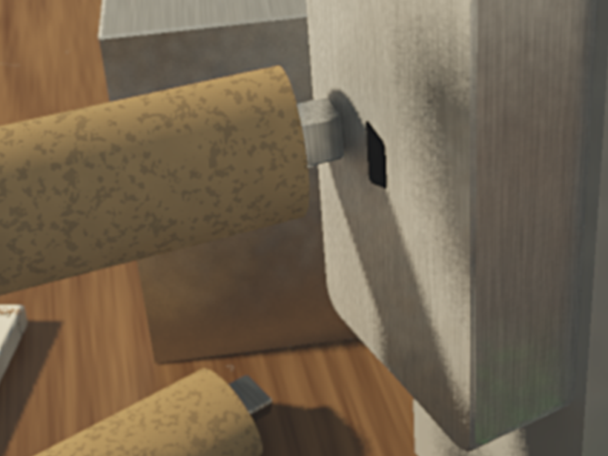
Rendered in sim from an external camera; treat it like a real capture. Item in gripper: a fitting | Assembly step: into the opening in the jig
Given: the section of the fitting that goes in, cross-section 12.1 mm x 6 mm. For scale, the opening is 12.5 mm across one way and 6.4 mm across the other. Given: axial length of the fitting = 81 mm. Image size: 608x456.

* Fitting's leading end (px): (336,131)
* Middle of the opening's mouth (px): (376,158)
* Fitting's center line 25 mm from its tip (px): (205,162)
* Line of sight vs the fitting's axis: 73°
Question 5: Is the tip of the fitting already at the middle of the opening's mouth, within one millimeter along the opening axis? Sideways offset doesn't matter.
Yes
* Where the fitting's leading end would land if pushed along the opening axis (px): (339,130)
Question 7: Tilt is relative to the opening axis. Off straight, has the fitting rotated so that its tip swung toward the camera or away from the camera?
Toward the camera
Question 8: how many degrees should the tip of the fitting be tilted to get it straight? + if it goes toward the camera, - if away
-6°
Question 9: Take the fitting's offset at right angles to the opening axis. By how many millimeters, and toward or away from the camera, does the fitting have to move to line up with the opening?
11.4 mm toward the camera.
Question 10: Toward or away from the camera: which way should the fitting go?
Toward the camera
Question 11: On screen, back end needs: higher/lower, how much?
Lower, 5°
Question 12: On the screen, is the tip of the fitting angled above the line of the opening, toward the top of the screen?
No
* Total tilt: 7°
